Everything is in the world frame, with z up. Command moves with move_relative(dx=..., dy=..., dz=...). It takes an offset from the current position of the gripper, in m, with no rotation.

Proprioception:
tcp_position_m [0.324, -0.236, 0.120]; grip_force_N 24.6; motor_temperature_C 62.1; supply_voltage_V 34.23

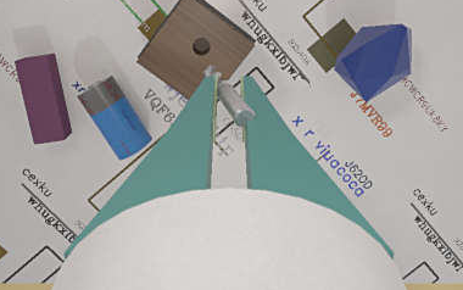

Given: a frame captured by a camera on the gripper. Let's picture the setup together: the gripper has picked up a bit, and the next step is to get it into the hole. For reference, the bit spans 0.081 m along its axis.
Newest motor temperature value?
62.1 C
